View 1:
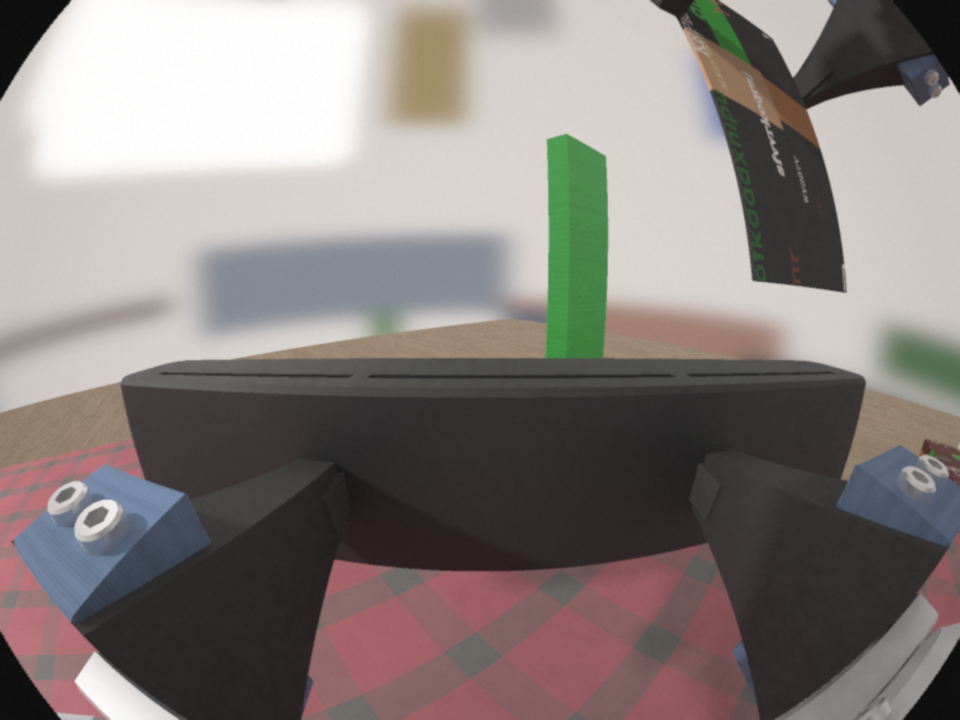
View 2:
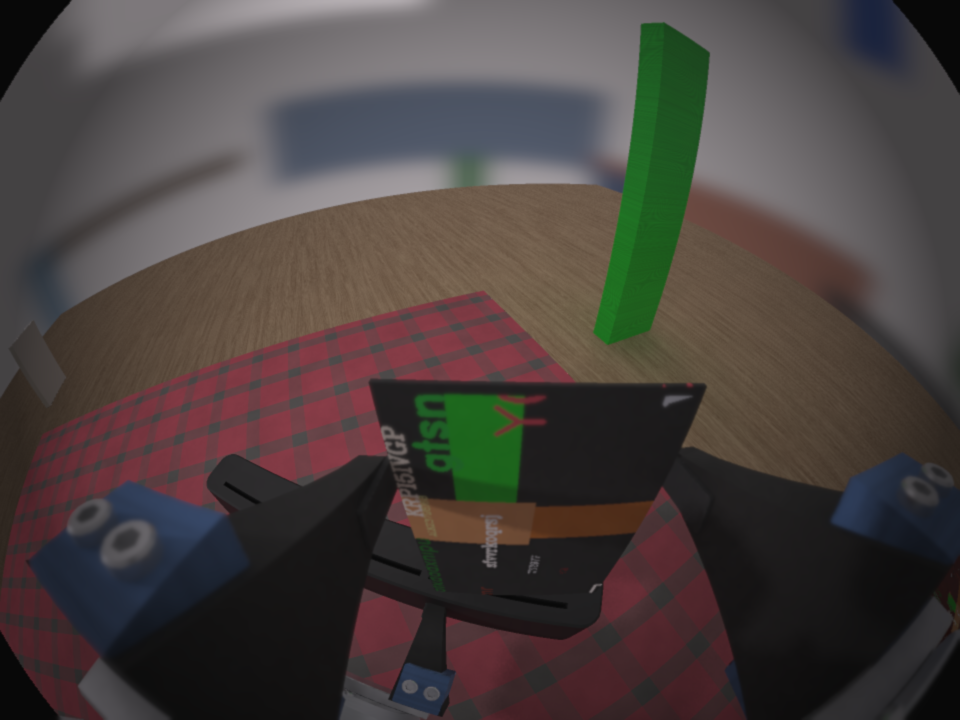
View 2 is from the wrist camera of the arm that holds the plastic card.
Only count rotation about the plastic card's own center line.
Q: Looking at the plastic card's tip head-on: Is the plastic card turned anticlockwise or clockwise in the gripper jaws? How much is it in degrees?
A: Anticlockwise, 3°
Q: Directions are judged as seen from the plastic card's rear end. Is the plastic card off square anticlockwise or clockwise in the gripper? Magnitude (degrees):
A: Clockwise, 3°
